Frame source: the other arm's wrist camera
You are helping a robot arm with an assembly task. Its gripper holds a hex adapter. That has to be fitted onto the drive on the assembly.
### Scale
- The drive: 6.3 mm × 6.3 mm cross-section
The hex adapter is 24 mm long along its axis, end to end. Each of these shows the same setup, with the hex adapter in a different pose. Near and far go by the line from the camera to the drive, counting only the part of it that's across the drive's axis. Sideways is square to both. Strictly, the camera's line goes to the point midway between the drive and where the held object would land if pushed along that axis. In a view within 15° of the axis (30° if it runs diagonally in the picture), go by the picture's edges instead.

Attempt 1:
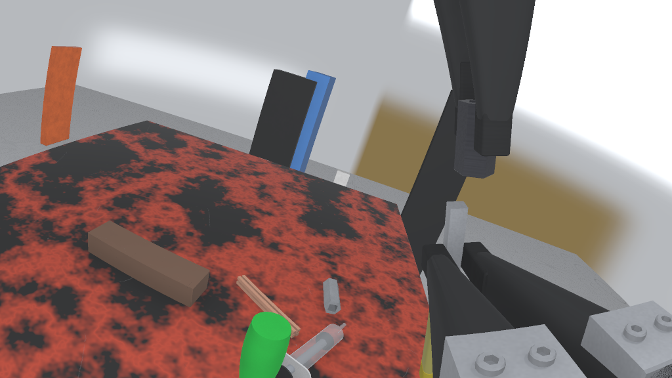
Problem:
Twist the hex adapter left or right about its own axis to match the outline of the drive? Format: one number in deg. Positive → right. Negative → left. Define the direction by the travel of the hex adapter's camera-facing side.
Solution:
20
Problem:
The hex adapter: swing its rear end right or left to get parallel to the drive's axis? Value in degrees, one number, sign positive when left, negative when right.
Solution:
1
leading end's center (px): [473, 172]
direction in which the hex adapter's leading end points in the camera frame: [0.03, 0.93, 0.37]

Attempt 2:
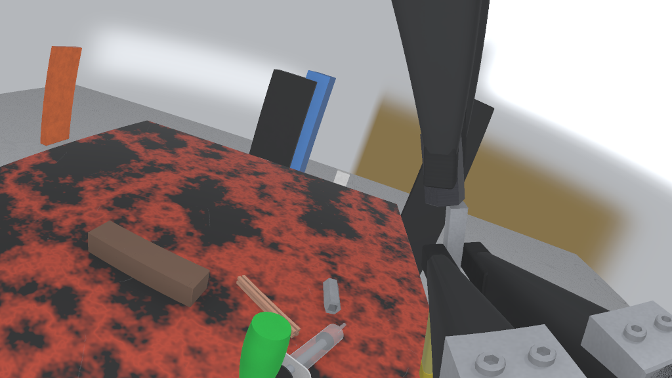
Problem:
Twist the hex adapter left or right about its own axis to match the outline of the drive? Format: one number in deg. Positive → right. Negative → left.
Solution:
3
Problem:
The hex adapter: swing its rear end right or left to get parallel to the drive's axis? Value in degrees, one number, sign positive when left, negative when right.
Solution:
-7
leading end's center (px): [445, 201]
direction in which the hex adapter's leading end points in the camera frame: [0.12, 0.97, 0.21]

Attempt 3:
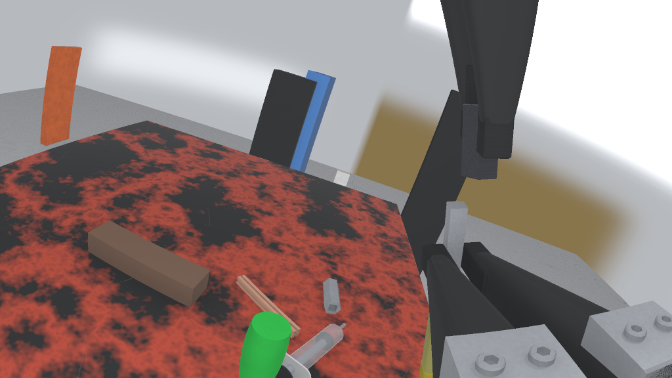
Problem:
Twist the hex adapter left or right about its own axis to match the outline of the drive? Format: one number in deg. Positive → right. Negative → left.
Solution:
-6
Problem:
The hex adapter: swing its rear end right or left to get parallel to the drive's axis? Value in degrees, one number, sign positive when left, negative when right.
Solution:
-2
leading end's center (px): [479, 175]
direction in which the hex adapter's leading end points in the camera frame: [0.04, 0.96, 0.27]

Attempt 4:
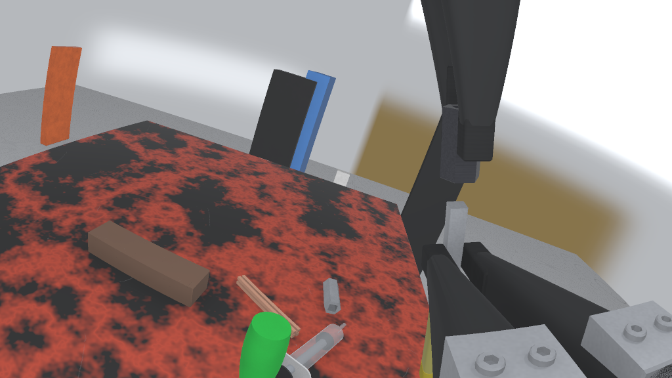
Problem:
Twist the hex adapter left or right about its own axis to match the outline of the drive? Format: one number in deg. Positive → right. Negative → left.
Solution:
0
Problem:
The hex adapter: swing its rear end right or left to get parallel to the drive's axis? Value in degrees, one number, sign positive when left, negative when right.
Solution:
0
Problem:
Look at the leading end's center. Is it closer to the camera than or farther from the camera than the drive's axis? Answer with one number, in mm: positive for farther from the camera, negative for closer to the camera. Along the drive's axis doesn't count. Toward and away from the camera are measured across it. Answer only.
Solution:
0.0
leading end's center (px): [459, 177]
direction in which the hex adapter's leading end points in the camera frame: [0.04, 0.93, 0.36]

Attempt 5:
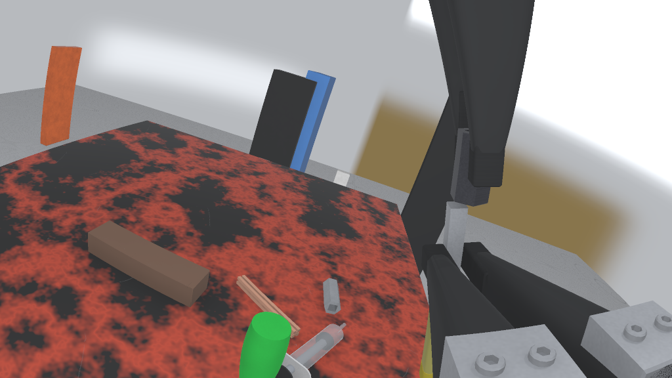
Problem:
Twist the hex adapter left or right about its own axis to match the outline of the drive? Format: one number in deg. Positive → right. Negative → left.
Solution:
-27
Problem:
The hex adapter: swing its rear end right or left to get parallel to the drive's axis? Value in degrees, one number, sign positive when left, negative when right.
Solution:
3
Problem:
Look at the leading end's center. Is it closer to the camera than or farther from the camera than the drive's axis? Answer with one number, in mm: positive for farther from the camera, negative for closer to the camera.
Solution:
1.5
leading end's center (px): [468, 199]
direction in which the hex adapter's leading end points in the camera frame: [-0.02, 0.93, 0.37]

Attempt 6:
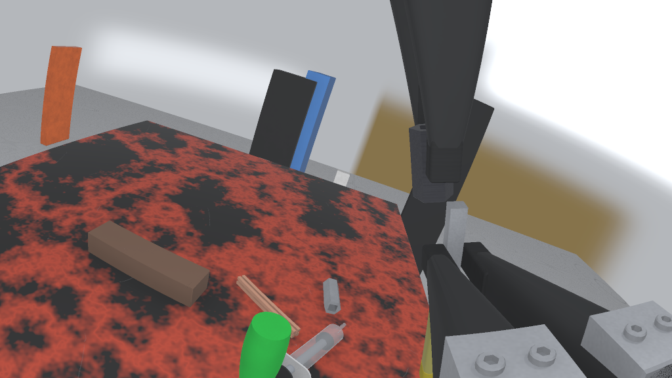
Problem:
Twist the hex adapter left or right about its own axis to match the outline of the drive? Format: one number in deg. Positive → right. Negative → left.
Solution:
8
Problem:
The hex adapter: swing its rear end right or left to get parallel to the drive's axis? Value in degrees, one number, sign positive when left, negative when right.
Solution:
-5
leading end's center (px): [433, 195]
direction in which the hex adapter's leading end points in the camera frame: [0.12, 0.93, 0.35]

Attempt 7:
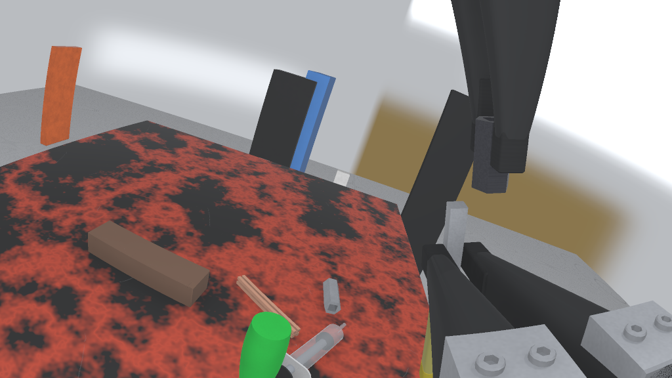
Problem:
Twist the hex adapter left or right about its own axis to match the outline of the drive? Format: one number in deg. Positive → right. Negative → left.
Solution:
-1
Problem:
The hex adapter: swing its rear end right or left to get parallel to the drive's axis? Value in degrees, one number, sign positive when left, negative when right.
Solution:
-1
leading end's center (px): [489, 187]
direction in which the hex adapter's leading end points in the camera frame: [0.05, 0.93, 0.36]

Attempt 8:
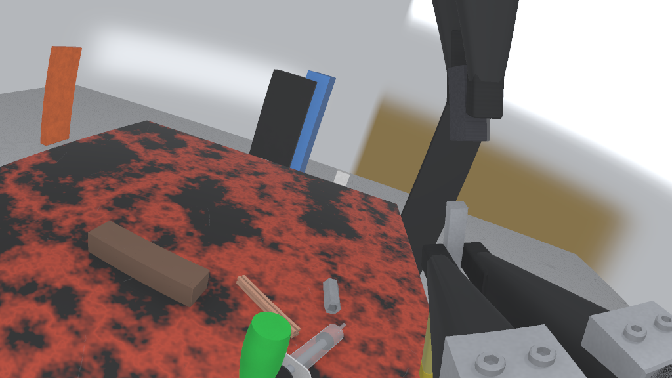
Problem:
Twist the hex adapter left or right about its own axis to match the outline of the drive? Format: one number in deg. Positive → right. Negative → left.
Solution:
0
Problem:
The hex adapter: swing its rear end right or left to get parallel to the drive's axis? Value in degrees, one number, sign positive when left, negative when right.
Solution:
-3
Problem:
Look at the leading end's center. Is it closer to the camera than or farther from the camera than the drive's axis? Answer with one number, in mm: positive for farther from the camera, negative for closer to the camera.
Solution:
0.0
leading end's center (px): [470, 140]
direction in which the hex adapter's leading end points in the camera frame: [0.03, 0.99, 0.16]
